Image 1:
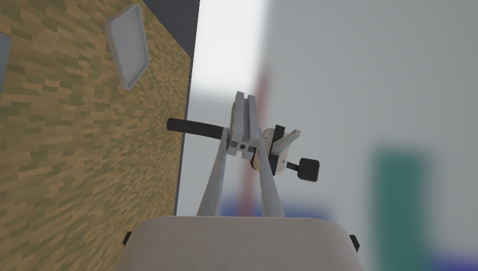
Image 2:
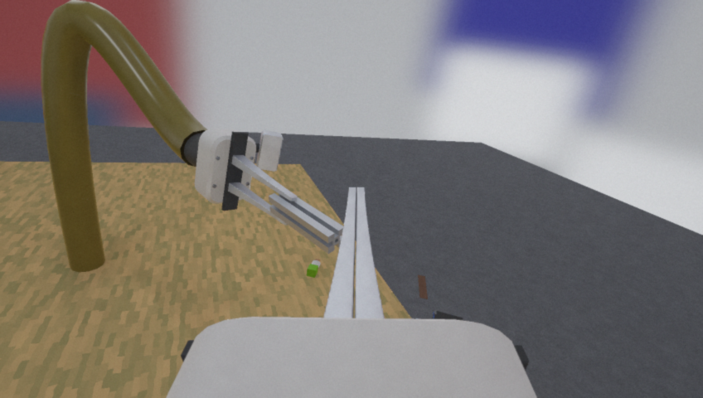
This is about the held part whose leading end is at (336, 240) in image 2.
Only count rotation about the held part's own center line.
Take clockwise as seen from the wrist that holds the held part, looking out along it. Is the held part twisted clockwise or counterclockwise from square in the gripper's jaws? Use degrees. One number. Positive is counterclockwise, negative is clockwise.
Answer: -18
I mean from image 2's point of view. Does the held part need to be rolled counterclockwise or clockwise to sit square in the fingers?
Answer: clockwise
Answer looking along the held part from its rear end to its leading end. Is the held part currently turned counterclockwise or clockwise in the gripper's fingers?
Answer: clockwise
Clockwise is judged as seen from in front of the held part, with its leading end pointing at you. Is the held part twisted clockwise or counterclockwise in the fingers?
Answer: counterclockwise
